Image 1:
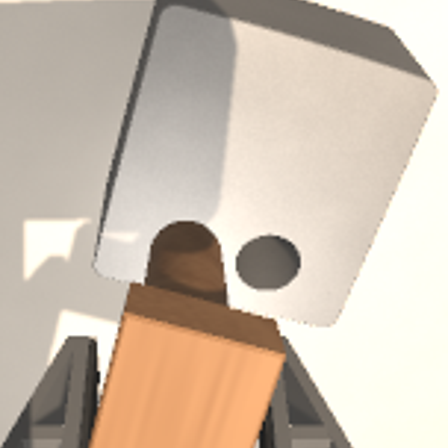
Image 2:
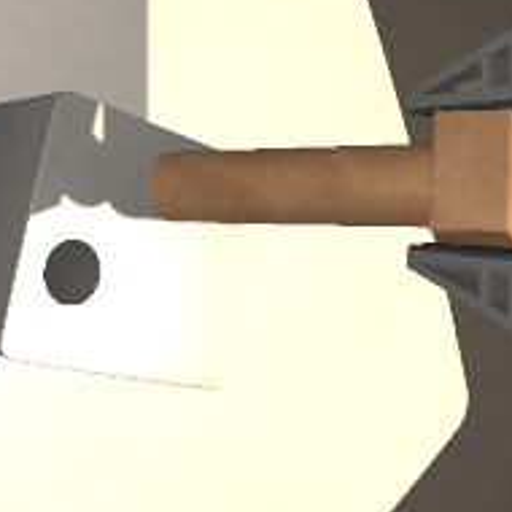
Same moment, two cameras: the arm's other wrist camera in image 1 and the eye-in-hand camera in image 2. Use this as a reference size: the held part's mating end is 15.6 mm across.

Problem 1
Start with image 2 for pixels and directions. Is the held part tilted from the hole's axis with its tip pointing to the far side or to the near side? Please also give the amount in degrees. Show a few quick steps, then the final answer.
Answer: If it were straight, the held part would be seen about 39° from end-on
It's seen about 55° from end-on
Its rear end leans 55 - 39 = 16° to the far side, so its tip points to the near side
So: Near side, 16°
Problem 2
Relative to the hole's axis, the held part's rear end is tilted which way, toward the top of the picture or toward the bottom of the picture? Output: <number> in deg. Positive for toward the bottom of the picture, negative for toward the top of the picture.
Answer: -2
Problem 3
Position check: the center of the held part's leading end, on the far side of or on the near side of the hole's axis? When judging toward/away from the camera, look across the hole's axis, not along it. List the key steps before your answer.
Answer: Image 2: tip at (170,186), hole at (72,272)
Image 1: tip at (185,255), hole at (268,263)
Let g be the gap along the axis, d the offset away from image 2's camera, and s the offset downward in image 2
s ≈ -21.5 mm
In image 2 it looks 17.9 mm out along the axis: 0.54 g + 0.84 d + 0.09 s = 17.9
In image 1 it looks -4.4 mm out along the axis: 0.53 g - 0.81 d + 0.25 s = -4.4
Solving: g = 19.1 mm, d = 11.3 mm
So: Far side
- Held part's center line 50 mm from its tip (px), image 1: (184,337)
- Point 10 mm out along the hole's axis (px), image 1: (271,285)
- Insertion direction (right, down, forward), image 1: [0.00, -0.64, 0.77]
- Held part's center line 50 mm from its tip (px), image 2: (384,185)
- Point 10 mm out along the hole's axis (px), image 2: (96,277)
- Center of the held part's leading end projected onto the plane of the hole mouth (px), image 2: (120,186)
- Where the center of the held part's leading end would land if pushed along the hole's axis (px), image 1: (185,213)
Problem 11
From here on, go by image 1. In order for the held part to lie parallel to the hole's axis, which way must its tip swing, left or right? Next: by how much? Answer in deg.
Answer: Right, 1°
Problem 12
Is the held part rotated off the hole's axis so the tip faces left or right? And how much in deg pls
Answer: Left, 1°
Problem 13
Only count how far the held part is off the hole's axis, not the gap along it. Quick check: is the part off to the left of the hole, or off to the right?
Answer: It's off to the left.
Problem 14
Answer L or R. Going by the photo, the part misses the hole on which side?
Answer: L
